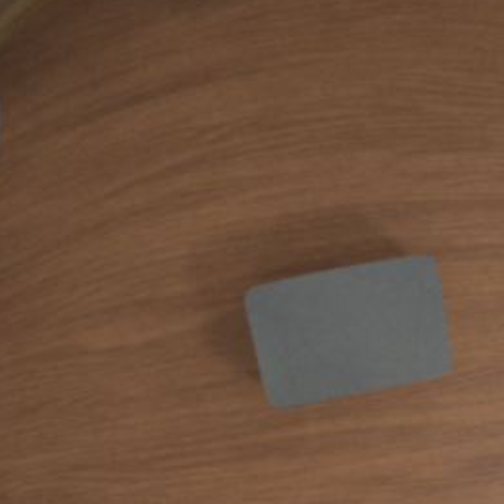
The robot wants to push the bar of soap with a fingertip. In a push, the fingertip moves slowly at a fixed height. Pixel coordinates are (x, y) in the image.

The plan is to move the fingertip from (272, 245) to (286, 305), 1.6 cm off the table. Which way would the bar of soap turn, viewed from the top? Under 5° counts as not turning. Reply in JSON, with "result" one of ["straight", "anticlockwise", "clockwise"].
{"result": "anticlockwise"}
